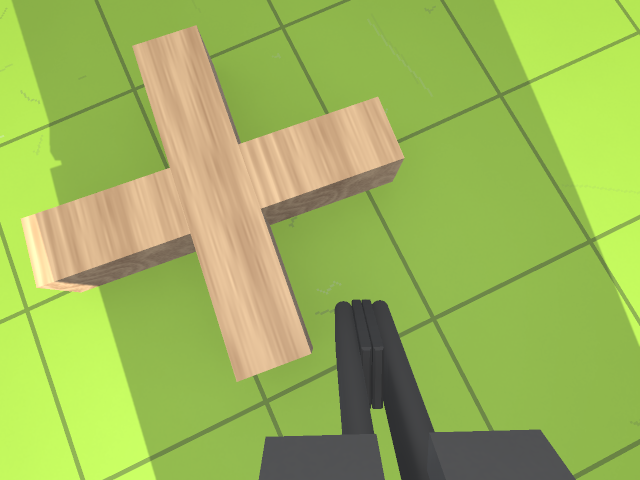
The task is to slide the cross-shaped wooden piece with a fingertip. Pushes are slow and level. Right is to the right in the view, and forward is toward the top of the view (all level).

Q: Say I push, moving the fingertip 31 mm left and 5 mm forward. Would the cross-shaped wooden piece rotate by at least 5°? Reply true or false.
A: true
